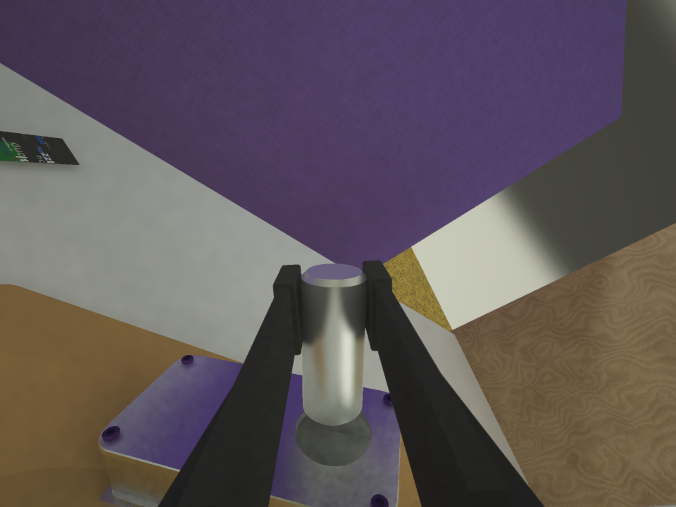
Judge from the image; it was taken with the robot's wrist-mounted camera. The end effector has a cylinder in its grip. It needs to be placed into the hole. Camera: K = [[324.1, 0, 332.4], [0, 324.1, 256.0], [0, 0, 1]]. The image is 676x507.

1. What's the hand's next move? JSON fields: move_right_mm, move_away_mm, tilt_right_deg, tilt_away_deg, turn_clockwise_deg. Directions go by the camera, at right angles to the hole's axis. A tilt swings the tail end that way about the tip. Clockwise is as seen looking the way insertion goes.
{"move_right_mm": 0.8, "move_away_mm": -9.7, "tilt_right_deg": 2, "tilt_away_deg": -6, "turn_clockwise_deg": 0}
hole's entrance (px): (333,430)
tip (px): (332,407)
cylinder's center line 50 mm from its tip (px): (334,290)
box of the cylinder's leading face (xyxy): [307, 391, 357, 425]
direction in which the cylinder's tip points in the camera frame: [-0.01, 0.97, 0.25]
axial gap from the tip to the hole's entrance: 0.0012 m
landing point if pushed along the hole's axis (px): (332,409)
